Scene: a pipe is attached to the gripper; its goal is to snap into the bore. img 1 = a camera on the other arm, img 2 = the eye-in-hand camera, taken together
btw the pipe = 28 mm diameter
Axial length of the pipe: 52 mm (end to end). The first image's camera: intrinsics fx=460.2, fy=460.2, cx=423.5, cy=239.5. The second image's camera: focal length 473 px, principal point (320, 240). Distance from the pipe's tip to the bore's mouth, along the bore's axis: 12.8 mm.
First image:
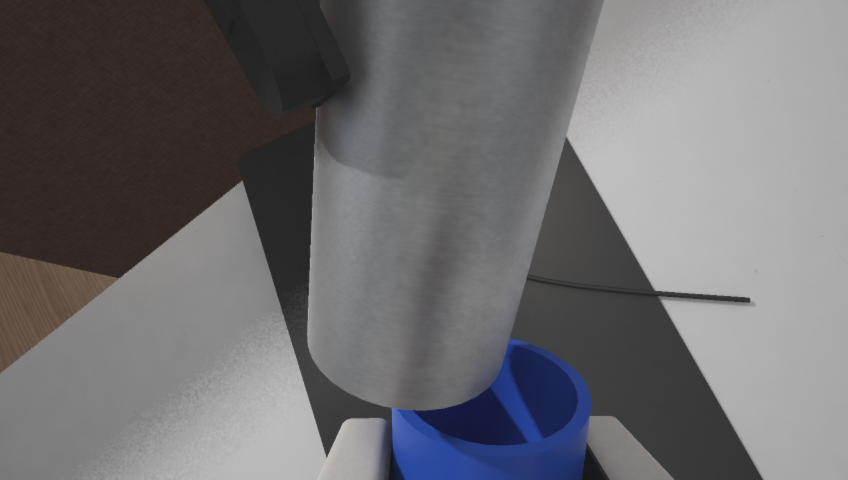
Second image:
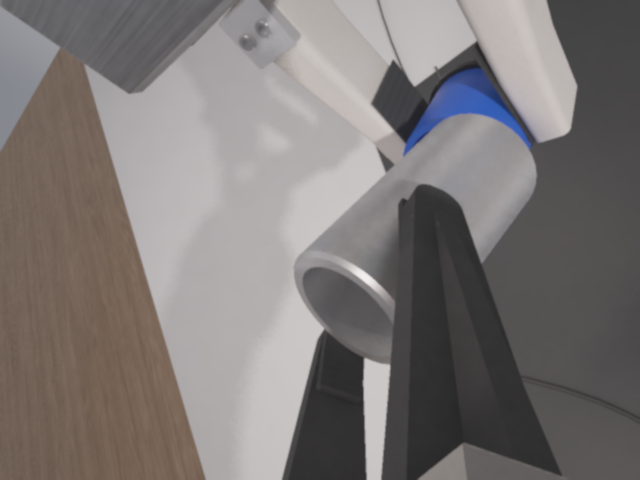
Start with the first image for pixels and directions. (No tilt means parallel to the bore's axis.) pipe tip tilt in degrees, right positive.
-9
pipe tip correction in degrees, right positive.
9
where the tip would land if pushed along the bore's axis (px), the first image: (408, 409)
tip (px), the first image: (407, 335)
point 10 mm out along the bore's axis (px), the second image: (446, 192)
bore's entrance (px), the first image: (488, 383)
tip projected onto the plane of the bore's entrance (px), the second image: (490, 136)
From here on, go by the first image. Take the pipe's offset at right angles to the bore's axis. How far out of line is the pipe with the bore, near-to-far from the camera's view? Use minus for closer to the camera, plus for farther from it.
-7.5 mm
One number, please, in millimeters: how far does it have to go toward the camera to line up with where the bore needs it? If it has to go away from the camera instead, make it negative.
-7.5 mm
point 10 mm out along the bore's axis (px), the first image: (491, 329)
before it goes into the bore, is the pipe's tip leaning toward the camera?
no
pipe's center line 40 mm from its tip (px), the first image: (454, 34)
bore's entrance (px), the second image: (457, 169)
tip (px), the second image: (476, 167)
